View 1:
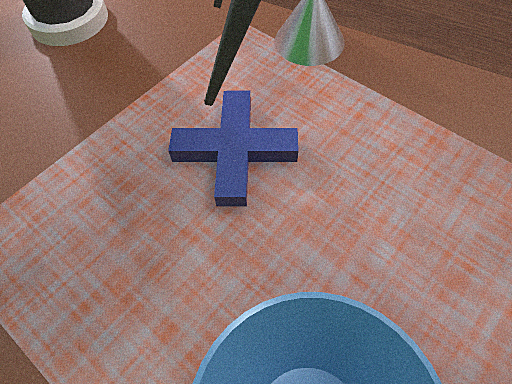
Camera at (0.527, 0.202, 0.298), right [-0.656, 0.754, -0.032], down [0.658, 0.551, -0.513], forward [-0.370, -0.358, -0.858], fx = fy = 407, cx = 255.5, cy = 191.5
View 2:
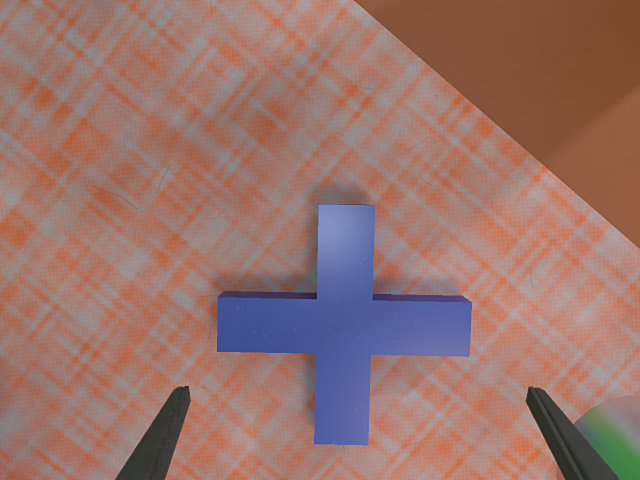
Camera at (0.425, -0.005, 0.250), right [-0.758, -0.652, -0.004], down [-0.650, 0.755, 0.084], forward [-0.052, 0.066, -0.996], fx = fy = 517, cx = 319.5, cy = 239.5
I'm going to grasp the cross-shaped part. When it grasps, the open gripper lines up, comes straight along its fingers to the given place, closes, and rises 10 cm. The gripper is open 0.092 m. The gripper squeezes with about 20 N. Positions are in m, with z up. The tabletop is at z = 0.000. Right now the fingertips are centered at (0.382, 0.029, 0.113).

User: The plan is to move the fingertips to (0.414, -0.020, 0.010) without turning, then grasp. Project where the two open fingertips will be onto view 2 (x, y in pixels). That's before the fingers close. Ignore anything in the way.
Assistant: (260, 186) and (459, 186)

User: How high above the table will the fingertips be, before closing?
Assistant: 0.010 m

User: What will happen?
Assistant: The fingers miss it, and close on air.

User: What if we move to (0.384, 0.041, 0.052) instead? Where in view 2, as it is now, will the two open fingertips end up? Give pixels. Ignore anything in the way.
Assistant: (206, 353) and (441, 353)

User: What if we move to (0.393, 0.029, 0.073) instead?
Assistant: (195, 331) and (460, 331)
